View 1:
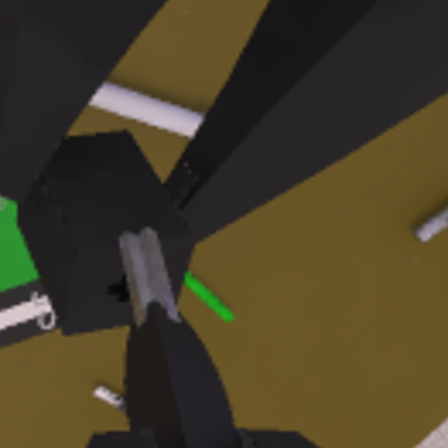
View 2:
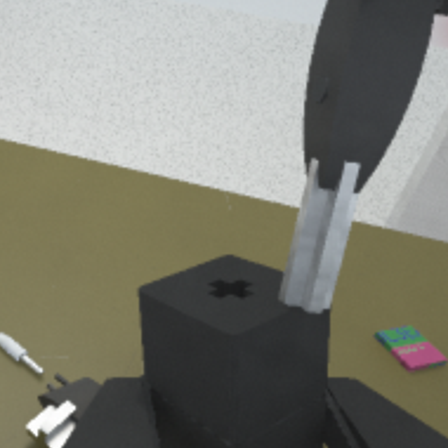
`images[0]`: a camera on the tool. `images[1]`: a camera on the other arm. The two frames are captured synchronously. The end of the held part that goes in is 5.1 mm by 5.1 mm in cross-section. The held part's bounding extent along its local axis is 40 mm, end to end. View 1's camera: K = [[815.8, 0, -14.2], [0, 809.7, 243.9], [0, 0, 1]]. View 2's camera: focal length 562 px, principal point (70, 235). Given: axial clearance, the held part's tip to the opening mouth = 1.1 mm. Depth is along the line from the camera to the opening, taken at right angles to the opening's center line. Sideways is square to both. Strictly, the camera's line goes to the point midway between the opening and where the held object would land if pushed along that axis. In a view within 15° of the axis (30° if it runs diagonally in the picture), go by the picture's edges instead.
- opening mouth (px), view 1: (127, 287)
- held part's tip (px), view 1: (138, 241)
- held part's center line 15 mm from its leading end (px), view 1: (158, 328)
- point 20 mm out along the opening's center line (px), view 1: (189, 407)
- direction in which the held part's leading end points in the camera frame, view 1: [-0.01, -0.65, 0.76]
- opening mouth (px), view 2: (230, 288)
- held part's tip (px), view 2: (303, 304)
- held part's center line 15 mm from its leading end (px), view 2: (337, 168)
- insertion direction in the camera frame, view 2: [0.10, 0.94, 0.32]
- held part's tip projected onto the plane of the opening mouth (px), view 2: (303, 313)
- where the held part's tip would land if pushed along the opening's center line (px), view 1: (134, 235)

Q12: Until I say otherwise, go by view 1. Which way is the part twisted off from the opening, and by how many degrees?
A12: Clockwise, 27.9°

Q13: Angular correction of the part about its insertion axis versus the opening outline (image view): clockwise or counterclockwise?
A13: counterclockwise

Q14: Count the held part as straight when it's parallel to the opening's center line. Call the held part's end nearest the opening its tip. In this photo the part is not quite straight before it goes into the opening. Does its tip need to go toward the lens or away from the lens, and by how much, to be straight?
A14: Toward the lens, 9.6°

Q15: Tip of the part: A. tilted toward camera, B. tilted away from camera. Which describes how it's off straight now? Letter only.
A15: B

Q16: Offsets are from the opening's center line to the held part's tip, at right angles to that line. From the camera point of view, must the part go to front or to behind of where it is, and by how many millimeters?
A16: To behind, 9 mm

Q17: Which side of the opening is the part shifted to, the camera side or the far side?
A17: The camera side, 9 mm.

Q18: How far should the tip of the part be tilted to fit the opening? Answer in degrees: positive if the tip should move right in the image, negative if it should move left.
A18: -10.6°

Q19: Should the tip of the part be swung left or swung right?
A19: It should be swung left.
